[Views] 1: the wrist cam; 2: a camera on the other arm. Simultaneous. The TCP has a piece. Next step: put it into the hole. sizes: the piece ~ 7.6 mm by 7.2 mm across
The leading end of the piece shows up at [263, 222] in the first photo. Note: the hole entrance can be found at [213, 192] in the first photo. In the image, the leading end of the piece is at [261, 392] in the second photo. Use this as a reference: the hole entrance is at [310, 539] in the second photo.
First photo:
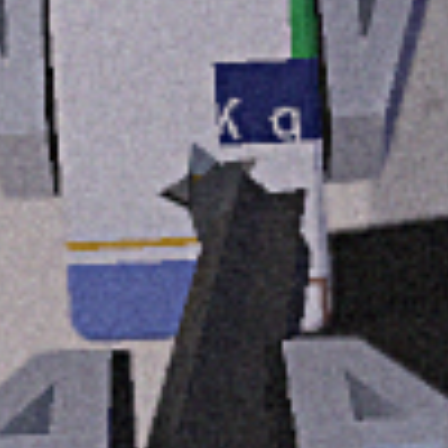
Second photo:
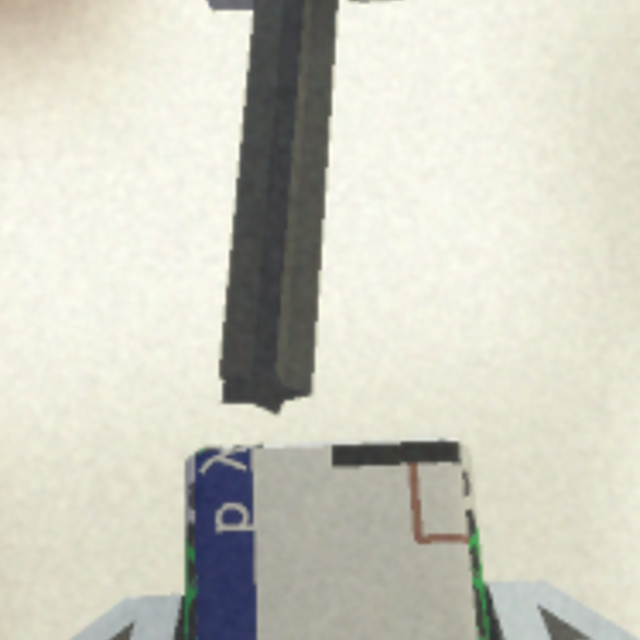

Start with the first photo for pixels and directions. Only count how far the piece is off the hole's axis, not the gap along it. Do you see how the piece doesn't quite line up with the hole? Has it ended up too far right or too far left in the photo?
It's ended up too far right.
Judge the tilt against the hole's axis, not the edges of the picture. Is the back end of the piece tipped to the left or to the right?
left
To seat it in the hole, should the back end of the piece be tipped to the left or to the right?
right
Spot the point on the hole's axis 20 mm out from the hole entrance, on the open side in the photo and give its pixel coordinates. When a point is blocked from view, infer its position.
[221, 271]
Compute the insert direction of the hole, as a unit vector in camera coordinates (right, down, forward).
[0.07, -0.13, 0.99]
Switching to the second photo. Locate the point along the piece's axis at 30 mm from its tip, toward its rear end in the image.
[286, 82]
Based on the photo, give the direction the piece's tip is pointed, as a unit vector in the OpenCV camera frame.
[-0.09, 0.84, -0.54]
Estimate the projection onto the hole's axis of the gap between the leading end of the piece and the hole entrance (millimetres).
12.1 mm
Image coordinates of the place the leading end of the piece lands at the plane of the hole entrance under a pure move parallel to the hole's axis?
[265, 535]
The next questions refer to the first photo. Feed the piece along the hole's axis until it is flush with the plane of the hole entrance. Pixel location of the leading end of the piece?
[256, 176]
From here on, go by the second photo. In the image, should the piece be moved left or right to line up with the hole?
Right
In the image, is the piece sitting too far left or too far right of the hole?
Left
